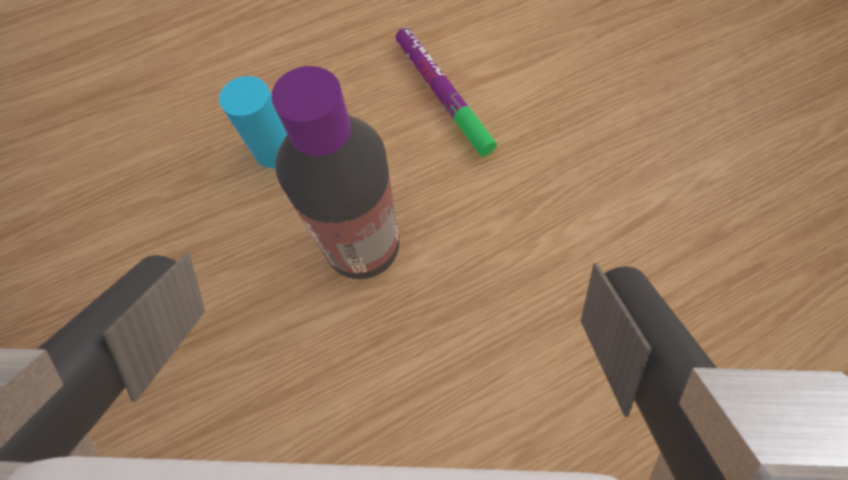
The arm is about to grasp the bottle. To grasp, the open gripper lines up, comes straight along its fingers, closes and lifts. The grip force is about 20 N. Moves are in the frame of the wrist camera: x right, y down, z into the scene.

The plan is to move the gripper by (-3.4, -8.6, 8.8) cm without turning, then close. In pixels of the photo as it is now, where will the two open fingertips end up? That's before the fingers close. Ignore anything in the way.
(223, 75) and (439, 78)

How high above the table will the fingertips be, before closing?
14.7 cm

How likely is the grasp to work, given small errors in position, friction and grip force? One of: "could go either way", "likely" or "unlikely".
likely

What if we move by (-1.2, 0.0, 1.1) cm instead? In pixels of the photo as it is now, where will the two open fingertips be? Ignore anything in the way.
(173, 279) and (527, 288)

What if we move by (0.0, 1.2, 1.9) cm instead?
(230, 318) and (560, 327)

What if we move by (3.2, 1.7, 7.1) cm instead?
(363, 307) and (601, 313)

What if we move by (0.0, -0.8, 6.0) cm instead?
(276, 247) and (529, 253)
